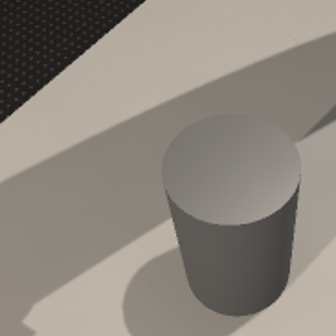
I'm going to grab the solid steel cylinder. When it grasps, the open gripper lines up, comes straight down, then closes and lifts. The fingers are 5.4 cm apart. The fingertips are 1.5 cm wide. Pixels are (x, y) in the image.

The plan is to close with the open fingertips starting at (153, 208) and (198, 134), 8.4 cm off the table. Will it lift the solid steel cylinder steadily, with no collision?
No
